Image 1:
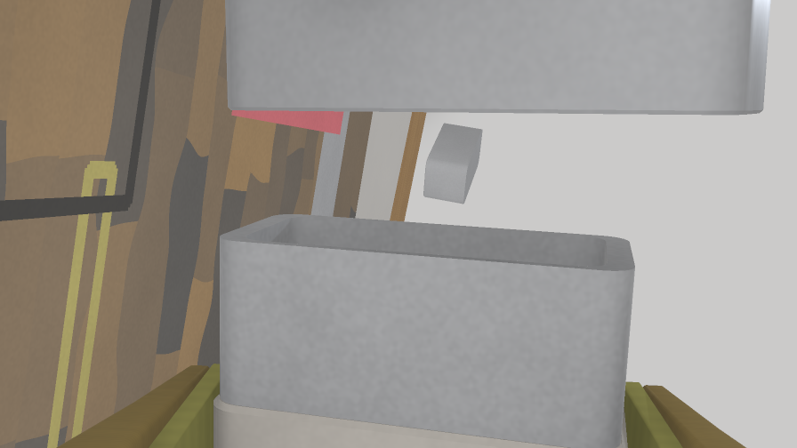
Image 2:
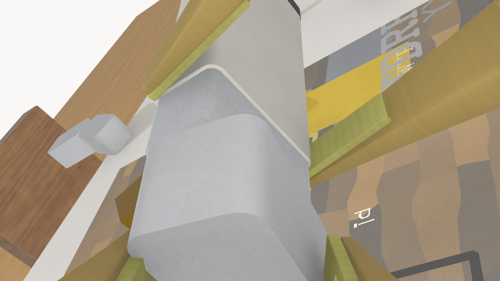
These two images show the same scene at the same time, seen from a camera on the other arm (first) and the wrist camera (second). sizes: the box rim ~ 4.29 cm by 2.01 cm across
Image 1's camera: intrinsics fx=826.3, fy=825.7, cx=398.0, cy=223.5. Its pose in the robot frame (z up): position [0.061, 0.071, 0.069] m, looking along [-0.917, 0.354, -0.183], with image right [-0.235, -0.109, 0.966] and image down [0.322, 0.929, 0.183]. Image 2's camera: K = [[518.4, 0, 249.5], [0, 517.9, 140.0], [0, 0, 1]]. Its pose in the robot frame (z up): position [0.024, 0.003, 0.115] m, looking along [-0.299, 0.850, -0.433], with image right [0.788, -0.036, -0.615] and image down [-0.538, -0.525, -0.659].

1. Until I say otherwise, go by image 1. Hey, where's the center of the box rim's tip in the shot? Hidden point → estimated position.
(430, 238)
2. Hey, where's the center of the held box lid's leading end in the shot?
(485, 111)
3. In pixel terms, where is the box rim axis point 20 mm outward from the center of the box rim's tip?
(437, 53)
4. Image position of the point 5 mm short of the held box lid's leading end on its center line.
(486, 56)
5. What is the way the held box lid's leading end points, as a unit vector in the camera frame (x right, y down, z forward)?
[-0.01, 0.99, 0.14]
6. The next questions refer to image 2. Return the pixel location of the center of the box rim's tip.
(233, 186)
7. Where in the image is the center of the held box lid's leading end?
(248, 201)
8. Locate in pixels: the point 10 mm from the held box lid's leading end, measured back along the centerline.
(247, 242)
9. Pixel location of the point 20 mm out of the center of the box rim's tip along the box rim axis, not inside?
(227, 257)
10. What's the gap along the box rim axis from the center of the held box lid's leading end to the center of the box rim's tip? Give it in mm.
14 mm
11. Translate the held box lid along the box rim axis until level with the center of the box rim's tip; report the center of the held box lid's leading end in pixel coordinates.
(250, 152)
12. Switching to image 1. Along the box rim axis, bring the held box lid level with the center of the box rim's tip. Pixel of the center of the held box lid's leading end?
(478, 261)
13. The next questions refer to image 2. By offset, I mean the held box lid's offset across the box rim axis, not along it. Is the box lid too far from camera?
No
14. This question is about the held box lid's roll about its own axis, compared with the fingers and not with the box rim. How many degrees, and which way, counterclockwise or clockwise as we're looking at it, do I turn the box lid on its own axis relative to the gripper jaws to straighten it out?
26 degrees clockwise
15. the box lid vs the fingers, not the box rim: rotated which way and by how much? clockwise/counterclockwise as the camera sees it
counterclockwise, 26°
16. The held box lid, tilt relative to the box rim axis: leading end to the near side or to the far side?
Near side
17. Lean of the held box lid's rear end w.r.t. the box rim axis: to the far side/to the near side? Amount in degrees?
2° to the far side
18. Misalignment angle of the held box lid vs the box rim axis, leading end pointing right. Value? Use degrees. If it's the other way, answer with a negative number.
-1
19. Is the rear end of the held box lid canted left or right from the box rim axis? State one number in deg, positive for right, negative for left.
1
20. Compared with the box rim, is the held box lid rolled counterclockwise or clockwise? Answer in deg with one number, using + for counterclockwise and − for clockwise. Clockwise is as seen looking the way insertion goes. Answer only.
-14
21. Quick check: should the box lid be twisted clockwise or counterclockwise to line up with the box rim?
counterclockwise
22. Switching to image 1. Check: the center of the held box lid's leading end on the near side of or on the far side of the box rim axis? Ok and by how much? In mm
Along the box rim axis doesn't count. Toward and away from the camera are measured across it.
11 mm to the near side
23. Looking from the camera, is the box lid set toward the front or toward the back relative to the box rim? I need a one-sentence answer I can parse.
It is set toward the front.
